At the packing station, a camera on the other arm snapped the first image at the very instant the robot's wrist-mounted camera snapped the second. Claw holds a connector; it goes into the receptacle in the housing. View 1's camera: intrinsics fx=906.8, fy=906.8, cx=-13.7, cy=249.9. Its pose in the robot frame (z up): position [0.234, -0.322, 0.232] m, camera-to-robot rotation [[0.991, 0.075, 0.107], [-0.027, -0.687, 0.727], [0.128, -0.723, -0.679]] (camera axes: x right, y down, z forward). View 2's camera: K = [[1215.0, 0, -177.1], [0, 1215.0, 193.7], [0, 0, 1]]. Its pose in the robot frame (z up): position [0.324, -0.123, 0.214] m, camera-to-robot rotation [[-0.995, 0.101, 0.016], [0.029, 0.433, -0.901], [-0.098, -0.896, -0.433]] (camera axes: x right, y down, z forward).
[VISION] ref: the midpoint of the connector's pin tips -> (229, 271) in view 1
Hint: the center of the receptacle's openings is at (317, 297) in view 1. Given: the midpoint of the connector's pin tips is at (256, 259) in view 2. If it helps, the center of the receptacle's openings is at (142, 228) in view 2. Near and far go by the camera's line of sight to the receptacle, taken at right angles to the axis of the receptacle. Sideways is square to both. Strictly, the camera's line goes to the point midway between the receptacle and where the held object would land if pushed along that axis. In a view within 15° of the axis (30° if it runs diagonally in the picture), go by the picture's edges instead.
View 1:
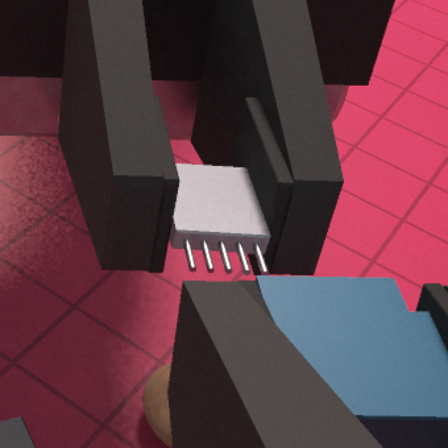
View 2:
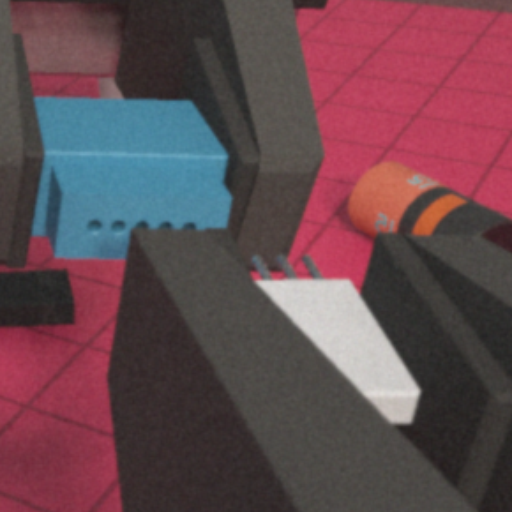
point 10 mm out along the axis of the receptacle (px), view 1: (299, 247)
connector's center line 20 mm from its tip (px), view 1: (205, 188)
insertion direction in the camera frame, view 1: [-0.02, 0.68, -0.74]
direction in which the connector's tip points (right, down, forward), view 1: [-0.02, 0.63, -0.77]
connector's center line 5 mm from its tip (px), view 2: (271, 286)
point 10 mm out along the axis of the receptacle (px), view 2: (164, 275)
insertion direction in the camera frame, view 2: [0.01, -0.45, 0.90]
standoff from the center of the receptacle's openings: 5 mm
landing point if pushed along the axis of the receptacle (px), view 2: (241, 235)
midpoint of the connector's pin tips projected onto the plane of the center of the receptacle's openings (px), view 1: (236, 298)

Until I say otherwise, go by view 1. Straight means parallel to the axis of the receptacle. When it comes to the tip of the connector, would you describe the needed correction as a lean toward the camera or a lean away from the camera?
Away

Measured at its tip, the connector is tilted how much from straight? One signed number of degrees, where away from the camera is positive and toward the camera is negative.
-3°

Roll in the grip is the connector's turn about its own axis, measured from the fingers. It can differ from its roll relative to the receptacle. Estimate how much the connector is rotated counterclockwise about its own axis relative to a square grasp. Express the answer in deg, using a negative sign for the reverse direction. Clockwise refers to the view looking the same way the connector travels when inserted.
3

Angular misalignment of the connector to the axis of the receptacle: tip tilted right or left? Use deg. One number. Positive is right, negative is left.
1

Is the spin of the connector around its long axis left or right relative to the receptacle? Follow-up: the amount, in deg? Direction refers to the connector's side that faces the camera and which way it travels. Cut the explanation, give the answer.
right, 3°

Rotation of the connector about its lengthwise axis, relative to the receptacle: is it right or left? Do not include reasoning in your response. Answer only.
right
